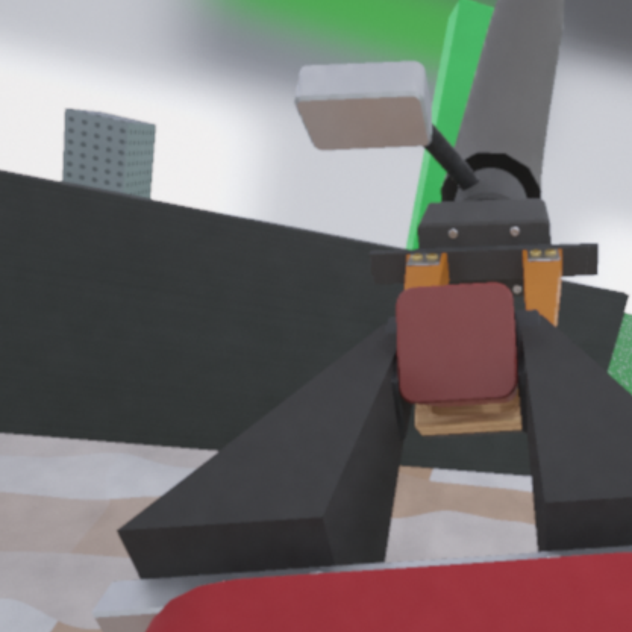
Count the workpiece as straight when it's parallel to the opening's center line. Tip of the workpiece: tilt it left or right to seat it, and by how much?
Left by 3.2°
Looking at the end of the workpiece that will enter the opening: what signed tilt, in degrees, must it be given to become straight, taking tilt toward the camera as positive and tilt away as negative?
11.9°
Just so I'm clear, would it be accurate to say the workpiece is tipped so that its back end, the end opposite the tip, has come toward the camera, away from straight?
Yes
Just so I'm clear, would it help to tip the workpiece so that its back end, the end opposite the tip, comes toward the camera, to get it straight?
No
